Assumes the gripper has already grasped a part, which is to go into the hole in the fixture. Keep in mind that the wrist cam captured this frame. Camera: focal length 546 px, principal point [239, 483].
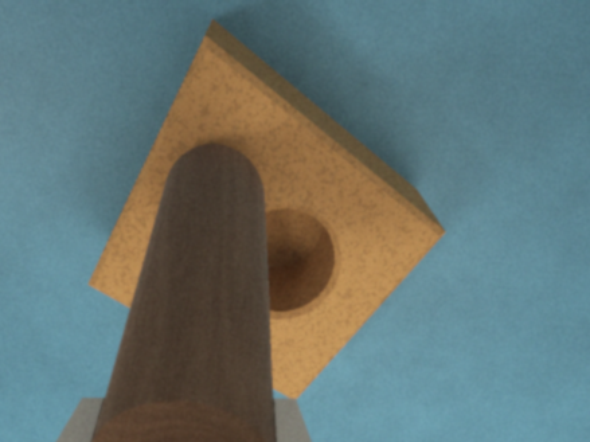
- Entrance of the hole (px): [282, 266]
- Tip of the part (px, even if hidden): [214, 198]
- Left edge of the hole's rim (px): [230, 267]
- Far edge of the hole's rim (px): [281, 314]
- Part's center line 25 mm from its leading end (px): [210, 233]
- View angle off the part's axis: 21°
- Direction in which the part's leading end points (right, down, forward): [0.01, -0.74, 0.67]
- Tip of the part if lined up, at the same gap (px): [282, 267]
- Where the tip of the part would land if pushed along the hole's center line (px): [215, 197]
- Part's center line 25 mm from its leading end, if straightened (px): [211, 228]

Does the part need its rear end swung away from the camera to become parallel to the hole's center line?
No

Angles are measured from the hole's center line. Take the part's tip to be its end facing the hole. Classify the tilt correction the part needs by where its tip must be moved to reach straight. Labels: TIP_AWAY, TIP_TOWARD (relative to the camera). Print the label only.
TIP_AWAY

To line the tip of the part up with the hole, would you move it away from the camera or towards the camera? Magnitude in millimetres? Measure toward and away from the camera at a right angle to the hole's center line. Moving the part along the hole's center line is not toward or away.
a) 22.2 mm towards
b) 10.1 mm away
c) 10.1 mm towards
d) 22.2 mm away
d

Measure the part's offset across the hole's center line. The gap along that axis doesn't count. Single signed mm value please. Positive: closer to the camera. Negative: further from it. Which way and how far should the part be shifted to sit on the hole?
-22.2

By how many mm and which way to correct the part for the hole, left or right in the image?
21.6 mm right

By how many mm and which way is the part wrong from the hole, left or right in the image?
21.6 mm left
